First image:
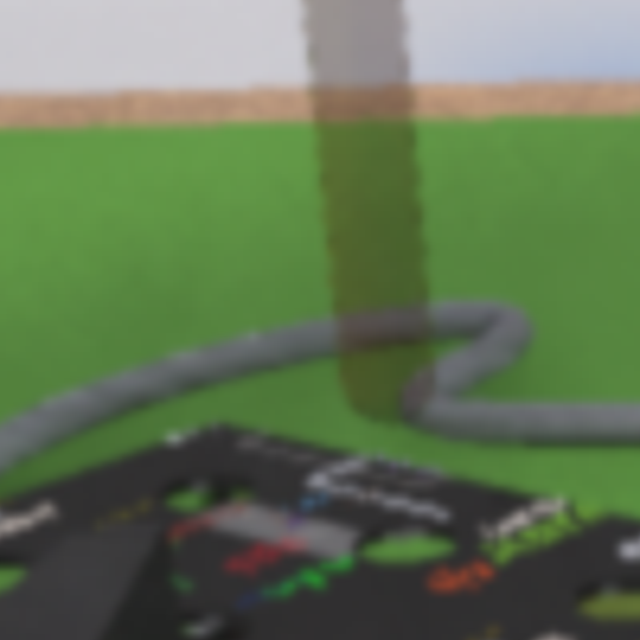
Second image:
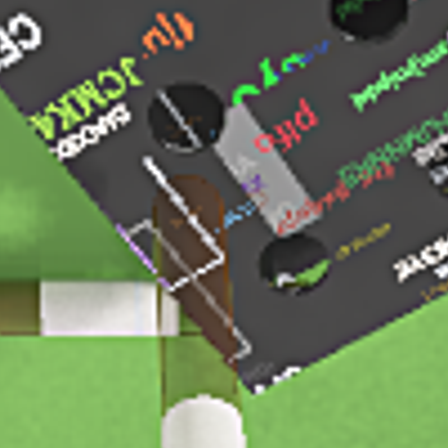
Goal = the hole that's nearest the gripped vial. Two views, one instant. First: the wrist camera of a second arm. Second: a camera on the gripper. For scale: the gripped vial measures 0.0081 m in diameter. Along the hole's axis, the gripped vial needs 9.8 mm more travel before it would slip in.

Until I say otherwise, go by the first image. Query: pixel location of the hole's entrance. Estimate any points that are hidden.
(406, 541)
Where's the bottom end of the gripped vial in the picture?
(392, 421)
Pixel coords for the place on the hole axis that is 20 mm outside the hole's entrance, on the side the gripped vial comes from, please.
(386, 314)
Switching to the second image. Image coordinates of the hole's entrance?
(186, 118)
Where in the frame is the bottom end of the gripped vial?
(186, 190)
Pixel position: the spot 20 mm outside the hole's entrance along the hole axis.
(193, 219)
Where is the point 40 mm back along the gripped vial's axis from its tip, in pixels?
(201, 425)
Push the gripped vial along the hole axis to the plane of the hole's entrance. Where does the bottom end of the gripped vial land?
(184, 142)
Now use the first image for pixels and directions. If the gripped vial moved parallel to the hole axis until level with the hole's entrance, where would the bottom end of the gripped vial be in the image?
(401, 529)
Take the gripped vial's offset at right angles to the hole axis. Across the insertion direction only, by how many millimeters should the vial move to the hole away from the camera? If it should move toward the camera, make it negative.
-3.1 mm
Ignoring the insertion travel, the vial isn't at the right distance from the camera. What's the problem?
It's too far from the camera.
